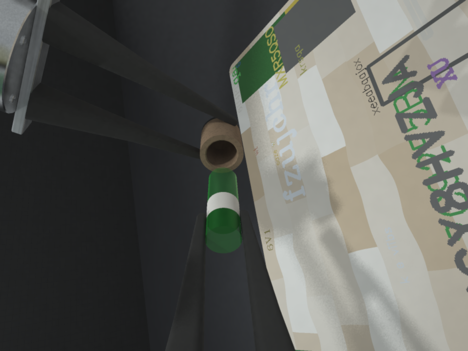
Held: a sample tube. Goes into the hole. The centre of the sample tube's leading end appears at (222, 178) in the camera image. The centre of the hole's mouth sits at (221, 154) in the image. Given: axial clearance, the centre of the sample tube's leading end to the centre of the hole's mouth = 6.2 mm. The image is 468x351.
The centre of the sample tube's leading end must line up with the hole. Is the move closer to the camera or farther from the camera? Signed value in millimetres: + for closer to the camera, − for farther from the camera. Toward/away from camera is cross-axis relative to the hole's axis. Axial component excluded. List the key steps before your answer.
Tip at (222, 178), hole at (221, 154)
Gap along the axis ≈ 6.2 mm
Pushed straight in, it lands at (222, 173)
Its miss has a component of 19.2 px farther from the camera
Scale that way ≈ 1.19 px/mm
Offset = 19.2 / 1.19 = 16.1 mm
So: 16.1
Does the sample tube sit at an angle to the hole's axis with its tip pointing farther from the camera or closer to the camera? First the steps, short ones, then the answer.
If it were straight, the sample tube would be seen about 35° from end-on
It's seen about 32° from end-on
Its rear end leans 35 - 32 = 3° closer to the camera, so its tip points farther from the camera
So: farther
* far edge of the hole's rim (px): (222, 167)
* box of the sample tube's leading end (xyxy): [210, 168, 235, 189]
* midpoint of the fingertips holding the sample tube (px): (222, 214)
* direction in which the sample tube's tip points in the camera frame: [-0.04, -0.53, 0.85]
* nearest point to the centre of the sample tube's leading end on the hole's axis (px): (222, 159)
